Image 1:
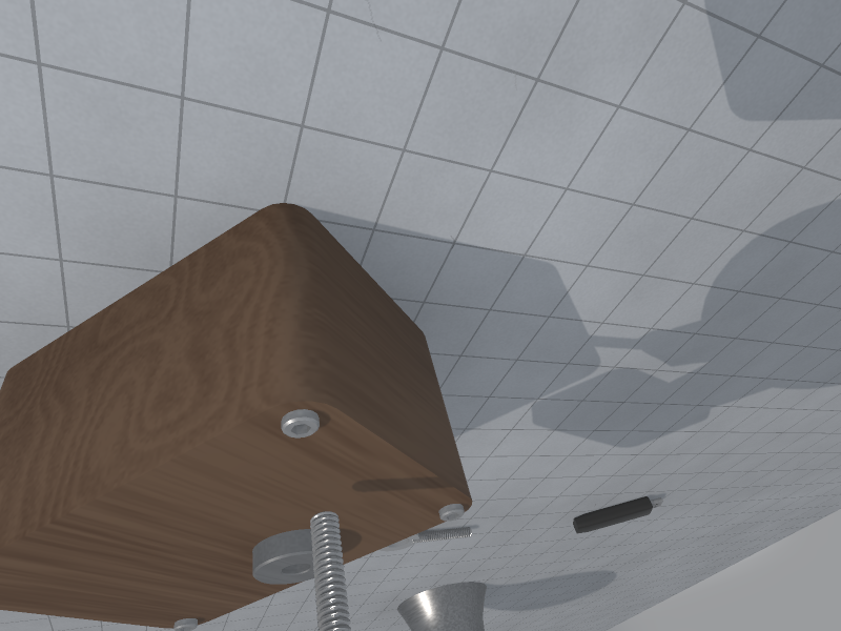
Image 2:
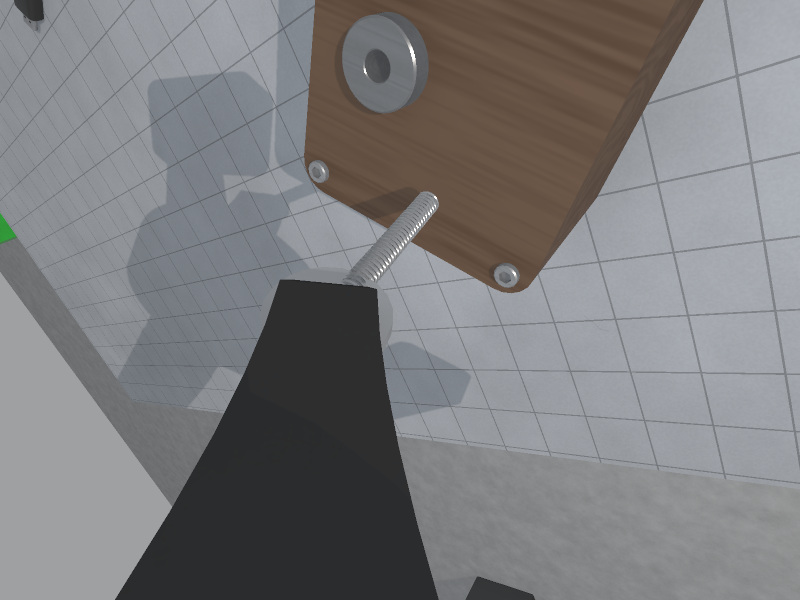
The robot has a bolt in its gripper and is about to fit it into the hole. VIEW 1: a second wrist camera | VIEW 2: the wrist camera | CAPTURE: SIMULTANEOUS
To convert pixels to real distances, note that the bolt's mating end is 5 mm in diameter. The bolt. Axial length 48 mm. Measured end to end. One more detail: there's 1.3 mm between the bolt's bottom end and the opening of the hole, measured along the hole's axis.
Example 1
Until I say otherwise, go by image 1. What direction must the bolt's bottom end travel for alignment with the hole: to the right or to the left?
Left
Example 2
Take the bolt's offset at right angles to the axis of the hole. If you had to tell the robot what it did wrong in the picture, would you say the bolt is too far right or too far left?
I'd say it's too far right.
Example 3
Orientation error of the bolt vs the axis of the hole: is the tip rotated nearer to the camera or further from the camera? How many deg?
Further, 8°
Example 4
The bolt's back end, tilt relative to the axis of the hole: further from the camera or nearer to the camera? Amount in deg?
Nearer, 8°
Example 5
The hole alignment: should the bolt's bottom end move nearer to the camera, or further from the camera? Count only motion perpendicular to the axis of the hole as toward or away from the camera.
Further
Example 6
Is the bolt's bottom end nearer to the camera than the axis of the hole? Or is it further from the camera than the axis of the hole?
Nearer
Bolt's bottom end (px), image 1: [324, 518]
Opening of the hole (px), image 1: [296, 569]
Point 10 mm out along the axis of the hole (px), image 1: [299, 622]
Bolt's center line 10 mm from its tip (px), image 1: [329, 575]
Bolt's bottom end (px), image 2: [428, 201]
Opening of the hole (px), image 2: [376, 66]
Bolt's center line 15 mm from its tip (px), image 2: [395, 240]
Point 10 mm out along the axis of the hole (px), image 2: [344, 77]
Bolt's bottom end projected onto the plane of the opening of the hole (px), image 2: [431, 199]
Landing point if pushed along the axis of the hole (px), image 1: [323, 511]
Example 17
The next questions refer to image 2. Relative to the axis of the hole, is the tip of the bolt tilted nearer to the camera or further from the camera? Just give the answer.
Further
